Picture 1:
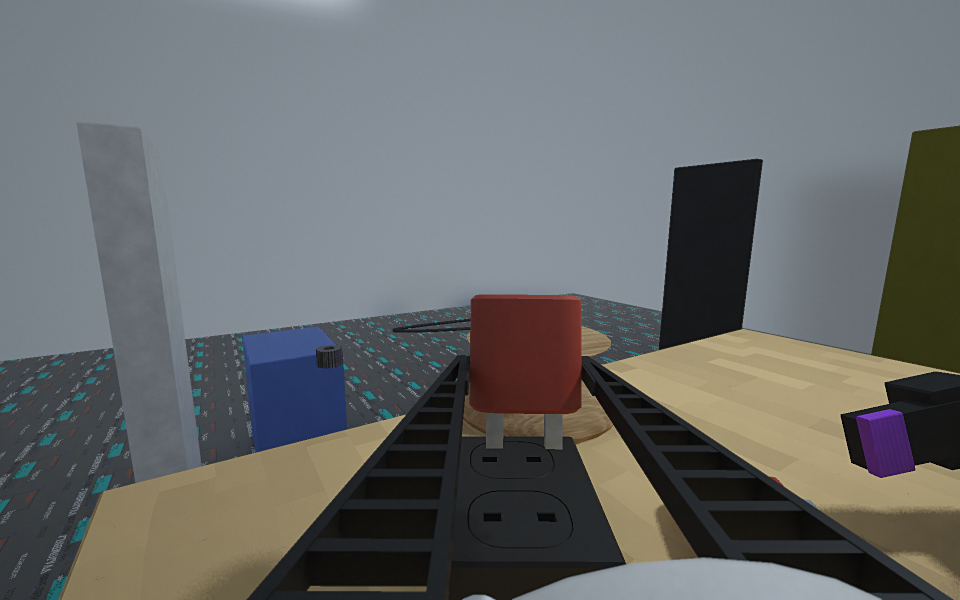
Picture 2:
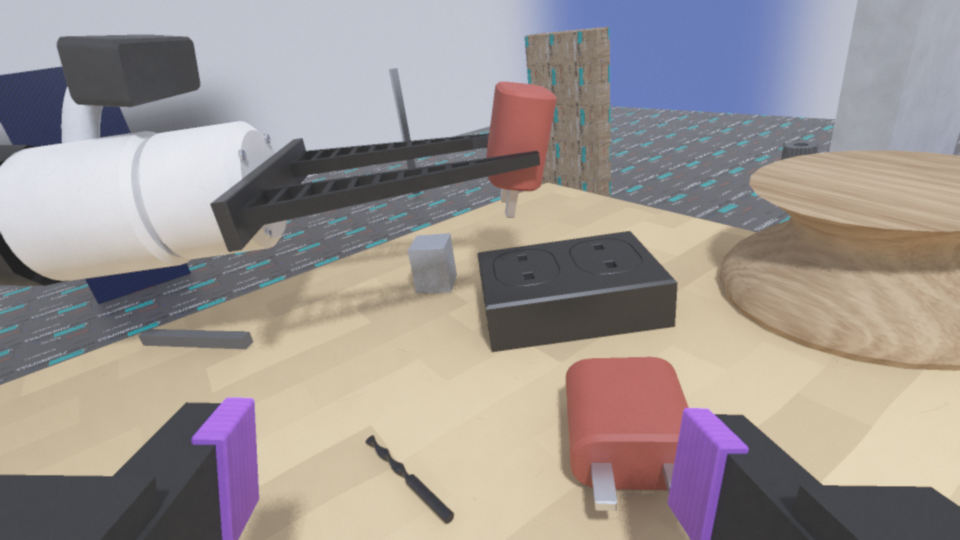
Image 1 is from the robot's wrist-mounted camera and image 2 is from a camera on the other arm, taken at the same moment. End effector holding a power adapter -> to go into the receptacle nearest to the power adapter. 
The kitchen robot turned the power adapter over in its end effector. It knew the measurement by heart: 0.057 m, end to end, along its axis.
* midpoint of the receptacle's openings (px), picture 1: [519, 516]
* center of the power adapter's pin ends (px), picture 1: [523, 448]
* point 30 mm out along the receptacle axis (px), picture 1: [521, 448]
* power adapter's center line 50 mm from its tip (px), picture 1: [524, 315]
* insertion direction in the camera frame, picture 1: [0.00, 0.98, 0.19]
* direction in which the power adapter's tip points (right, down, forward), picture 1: [-0.01, 1.00, -0.06]
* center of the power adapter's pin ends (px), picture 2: [506, 208]
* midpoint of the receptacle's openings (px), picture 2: [525, 266]
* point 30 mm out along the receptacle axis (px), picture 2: [520, 213]
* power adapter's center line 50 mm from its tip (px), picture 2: [522, 104]
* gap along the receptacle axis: 33.8 mm
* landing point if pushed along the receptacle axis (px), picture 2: [513, 268]
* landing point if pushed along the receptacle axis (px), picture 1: [521, 528]

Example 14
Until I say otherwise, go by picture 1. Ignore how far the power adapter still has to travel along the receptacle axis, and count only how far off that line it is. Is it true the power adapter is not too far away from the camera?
Yes

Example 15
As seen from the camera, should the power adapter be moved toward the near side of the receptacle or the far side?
far

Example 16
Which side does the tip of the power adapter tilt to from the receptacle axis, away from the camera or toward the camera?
toward

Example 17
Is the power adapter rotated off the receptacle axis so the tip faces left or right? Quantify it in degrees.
right, 1°

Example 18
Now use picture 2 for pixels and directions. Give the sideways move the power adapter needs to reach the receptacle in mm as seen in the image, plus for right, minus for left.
+6.4 mm

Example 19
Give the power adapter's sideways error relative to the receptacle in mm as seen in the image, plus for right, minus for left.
-6.4 mm
